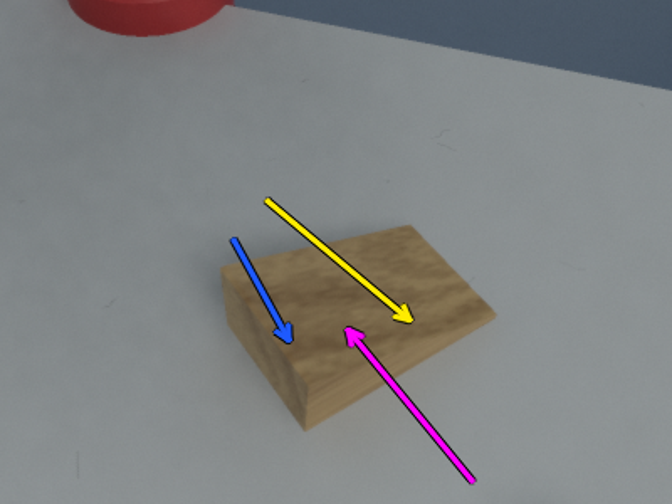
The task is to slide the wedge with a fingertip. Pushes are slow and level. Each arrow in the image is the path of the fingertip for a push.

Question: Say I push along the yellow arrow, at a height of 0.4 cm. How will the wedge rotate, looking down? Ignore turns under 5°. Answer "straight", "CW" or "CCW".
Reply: CW
